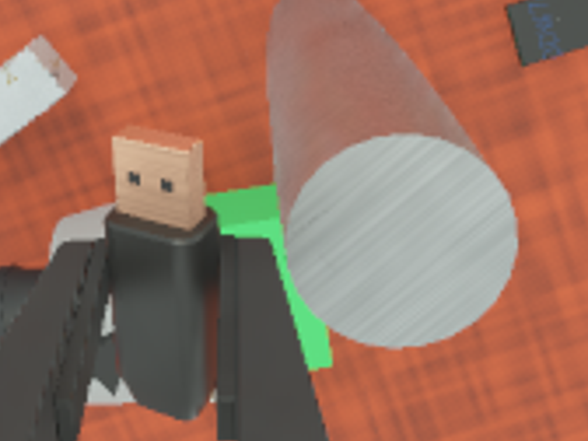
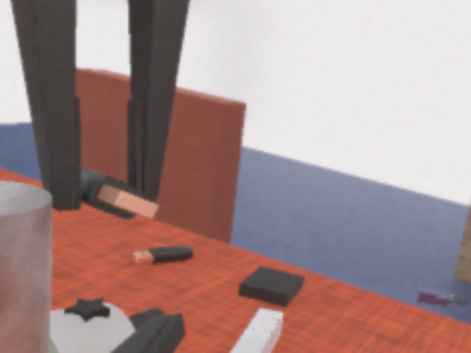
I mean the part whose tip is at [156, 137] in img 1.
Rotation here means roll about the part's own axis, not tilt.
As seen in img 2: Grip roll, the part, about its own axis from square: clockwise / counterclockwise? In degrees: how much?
Clockwise, 26°

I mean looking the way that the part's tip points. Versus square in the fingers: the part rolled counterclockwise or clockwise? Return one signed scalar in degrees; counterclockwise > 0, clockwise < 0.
+26
